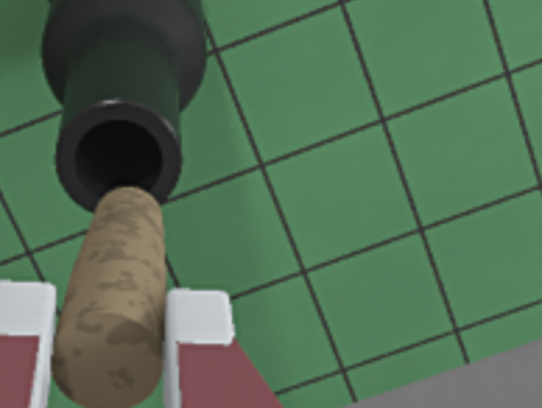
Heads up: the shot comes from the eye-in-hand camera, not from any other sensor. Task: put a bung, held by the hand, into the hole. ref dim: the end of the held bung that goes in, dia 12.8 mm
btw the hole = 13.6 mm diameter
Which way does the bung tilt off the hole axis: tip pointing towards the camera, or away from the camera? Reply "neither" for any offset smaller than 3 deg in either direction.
neither
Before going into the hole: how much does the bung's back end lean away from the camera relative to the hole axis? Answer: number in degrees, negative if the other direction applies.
0
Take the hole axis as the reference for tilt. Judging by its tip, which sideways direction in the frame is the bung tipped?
Right
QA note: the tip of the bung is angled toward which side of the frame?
Right
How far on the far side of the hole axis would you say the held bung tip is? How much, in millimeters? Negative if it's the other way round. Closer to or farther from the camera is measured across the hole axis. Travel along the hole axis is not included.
4.4
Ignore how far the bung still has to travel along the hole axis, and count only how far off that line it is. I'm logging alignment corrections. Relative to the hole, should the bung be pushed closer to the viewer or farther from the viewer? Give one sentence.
It should be pushed closer to the viewer.
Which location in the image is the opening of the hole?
(118, 161)
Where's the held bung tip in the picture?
(128, 218)
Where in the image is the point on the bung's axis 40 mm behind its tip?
(107, 351)
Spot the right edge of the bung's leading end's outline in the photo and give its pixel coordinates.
(162, 220)
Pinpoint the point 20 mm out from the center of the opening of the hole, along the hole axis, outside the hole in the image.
(115, 213)
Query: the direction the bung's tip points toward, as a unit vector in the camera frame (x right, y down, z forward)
[0.03, -0.43, 0.90]
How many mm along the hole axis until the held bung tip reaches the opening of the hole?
11.7 mm
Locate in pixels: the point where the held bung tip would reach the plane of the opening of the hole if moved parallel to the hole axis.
(129, 188)
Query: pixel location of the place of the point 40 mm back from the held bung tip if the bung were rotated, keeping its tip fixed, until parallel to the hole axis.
(124, 351)
